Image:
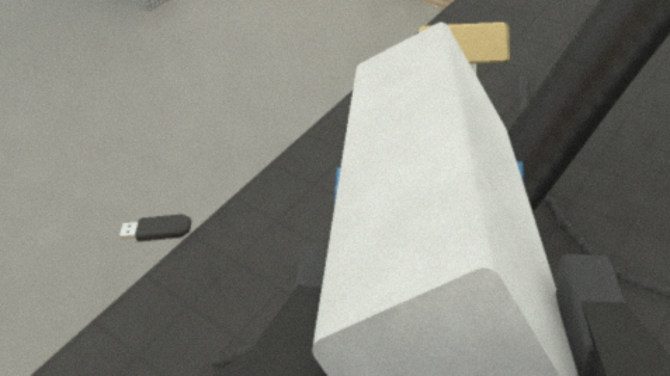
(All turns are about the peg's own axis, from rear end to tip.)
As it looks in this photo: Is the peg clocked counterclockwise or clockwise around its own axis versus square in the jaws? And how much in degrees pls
31 deg counterclockwise
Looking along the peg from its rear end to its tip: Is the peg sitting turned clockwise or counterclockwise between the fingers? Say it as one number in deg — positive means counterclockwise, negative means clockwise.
31
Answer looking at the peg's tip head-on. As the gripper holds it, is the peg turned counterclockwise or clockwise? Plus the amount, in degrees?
31 deg clockwise
